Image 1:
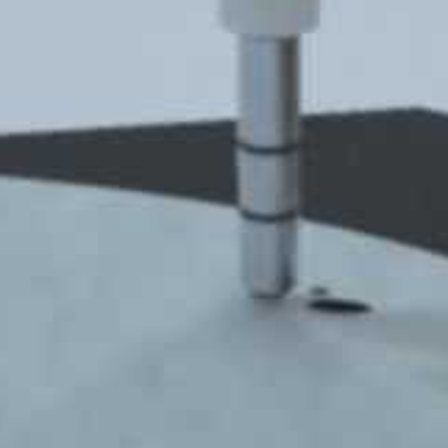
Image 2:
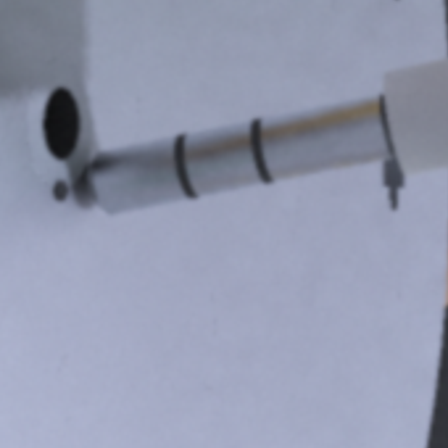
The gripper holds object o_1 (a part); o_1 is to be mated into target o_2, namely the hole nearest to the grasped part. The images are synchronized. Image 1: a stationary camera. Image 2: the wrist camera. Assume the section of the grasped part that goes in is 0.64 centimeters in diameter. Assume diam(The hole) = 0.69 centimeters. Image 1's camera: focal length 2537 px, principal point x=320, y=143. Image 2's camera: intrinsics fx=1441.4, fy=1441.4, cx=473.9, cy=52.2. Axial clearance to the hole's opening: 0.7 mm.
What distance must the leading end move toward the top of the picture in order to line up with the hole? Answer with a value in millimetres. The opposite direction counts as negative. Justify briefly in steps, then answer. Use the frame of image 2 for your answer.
Leading end at x=96, y=185, hole at x=61, y=123
Gap along the axis ≈ 0.7 mm
Pushed straight in, it lands at x=90, y=185
Its miss has a component of 61.7 px toward the bottom of the picture
Scale that way ≈ 10.51 px/mm
Offset = 61.7 / 10.51 = 5.9 mm
So: +5.9

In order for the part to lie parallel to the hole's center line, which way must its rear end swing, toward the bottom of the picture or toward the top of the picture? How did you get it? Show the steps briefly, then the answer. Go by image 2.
Leading end at x=96, y=185
30 mm back along its center line: x=396, y=123
If it were straight, that would be at x=393, y=185
The difference has a component of 61.4 px toward the top of the picture
At about 10.7 px/mm, that's 61.4 / 10.7 = 5.7 mm
Its rear end leans asin(5.7 / 30) = 11° that way, so its leading end points toward the bottom of the picture
So: down

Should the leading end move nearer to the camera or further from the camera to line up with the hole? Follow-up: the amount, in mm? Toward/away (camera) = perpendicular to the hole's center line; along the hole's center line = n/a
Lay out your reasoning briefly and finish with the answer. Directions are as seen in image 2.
Image 2: leading end at x=96, y=185, hole at x=61, y=123
Image 1: leading end at x=269, y=289, hole at x=339, y=306
Let g be the gap along the axis, d the offset away from image 2's camera, and s the offset downward in image 2
s ≈ 5.9 mm
In image 2 it looks 3.3 mm out along the axis: 0.87 g + 0.49 d - 0.01 s = 3.3
In image 1 it looks -7.5 mm across the axis (right is positive): -0.92 d - 0.39 s = -7.5
Solving: g = 0.7 mm, d = 5.7 mm
So: 5.7 mm nearer

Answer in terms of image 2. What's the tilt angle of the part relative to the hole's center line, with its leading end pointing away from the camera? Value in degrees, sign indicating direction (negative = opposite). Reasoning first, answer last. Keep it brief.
If it were straight, the part would be seen about 62° from end-on
It's seen about 70° from end-on
Its rear end leans 70 - 62 = 8° further from the camera, so its leading end points nearer to the camera
So: -8
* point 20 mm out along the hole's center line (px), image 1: x=352, y=117
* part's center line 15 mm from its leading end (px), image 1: x=269, y=157
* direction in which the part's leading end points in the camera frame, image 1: [-0.01, 0.93, 0.38]
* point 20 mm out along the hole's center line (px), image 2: x=261, y=121
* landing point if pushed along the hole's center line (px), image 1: x=268, y=295
